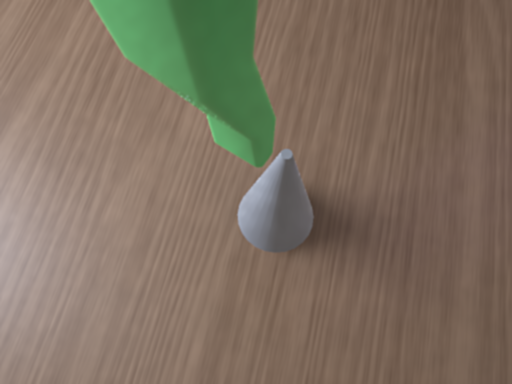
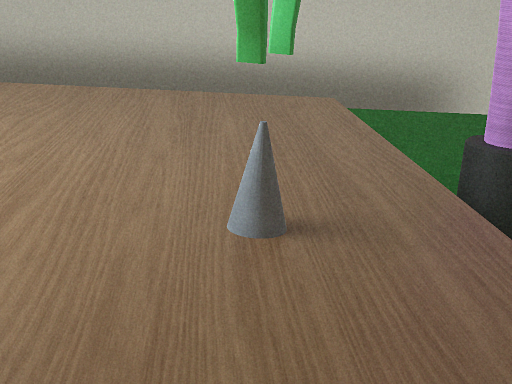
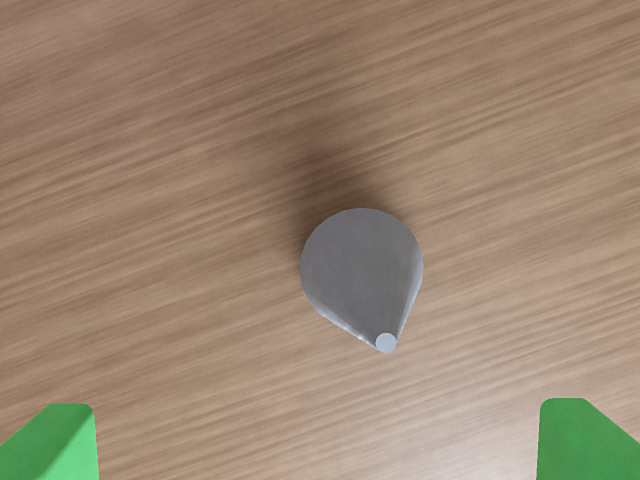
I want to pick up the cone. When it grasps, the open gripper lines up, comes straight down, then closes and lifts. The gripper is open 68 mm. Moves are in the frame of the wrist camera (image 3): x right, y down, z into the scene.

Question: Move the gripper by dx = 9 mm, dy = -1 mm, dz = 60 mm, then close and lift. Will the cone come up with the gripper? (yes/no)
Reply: no

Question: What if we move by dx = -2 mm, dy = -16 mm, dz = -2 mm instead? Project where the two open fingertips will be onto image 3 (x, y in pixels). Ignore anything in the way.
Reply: [77, 354] and [528, 349]

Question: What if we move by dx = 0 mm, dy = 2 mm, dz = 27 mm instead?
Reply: [145, 416] and [490, 412]
